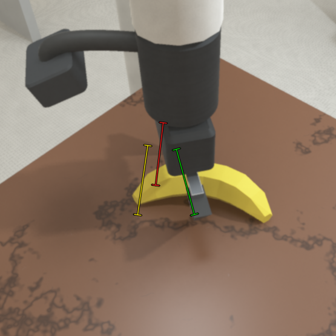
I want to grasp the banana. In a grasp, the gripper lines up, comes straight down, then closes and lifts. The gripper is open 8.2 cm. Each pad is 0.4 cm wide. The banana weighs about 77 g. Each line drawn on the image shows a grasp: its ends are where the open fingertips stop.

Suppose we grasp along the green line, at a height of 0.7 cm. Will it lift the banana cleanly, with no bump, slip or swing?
Yes.
